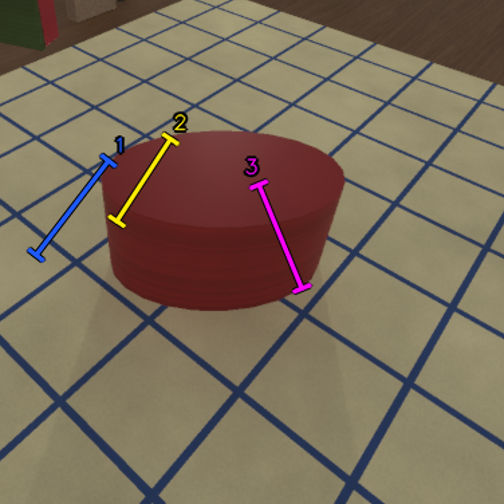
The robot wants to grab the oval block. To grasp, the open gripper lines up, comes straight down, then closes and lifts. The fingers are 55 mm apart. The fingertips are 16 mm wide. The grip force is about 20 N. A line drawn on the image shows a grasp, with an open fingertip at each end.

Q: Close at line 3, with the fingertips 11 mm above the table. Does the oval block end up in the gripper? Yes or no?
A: Yes
